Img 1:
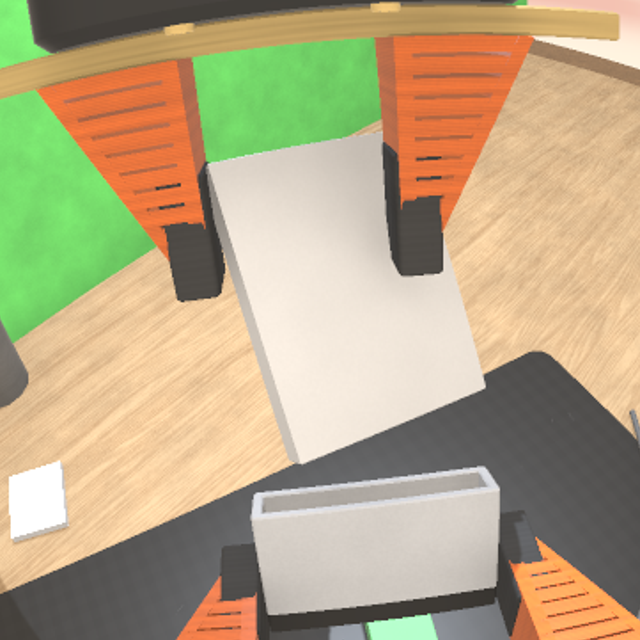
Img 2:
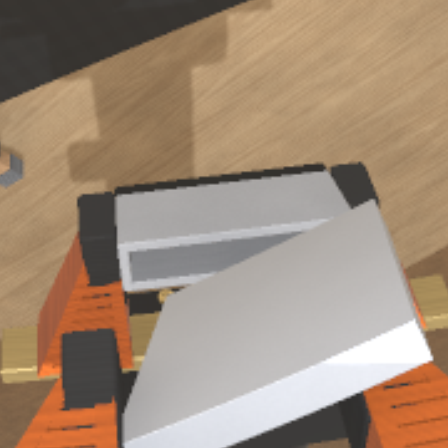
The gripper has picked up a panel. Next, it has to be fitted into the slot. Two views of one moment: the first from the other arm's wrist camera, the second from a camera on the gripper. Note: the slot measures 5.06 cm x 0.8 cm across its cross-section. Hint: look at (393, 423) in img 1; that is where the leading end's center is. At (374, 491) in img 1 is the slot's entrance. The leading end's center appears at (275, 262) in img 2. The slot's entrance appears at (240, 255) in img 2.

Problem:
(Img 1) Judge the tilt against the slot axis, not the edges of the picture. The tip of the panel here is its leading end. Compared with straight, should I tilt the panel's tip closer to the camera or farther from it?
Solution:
Farther from the camera.
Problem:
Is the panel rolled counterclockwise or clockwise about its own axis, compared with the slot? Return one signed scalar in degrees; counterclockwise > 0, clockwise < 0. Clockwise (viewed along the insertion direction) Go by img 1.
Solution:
23
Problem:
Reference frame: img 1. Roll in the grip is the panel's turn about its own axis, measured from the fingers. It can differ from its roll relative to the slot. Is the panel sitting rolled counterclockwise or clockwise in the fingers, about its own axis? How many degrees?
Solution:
Counterclockwise, 22°
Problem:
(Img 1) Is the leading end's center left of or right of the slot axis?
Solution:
Right
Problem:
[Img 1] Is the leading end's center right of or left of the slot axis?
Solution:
Right
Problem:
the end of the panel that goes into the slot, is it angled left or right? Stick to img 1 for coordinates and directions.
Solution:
right
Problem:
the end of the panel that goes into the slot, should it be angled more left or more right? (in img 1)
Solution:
left
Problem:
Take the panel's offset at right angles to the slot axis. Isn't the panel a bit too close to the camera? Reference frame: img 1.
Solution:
No
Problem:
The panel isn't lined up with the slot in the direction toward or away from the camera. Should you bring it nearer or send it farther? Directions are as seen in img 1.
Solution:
Nearer
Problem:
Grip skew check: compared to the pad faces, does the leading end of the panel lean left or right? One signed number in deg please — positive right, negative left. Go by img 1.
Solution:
11
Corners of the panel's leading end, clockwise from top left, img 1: (289, 461), (468, 388), (486, 388), (301, 465)
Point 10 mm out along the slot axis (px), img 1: (371, 451)
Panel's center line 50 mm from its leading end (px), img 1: (328, 206)
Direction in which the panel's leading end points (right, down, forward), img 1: [0.29, 0.95, 0.13]
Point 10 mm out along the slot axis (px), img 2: (246, 276)
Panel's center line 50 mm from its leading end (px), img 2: (270, 366)
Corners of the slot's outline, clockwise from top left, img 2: (128, 253), (346, 226), (346, 256), (132, 283)
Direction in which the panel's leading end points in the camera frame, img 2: [0.17, -0.21, 0.96]
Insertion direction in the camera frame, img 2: [-0.04, -0.37, 0.93]
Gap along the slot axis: 14.0 mm
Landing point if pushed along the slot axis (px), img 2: (264, 233)
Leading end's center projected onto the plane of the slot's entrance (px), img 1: (396, 479)
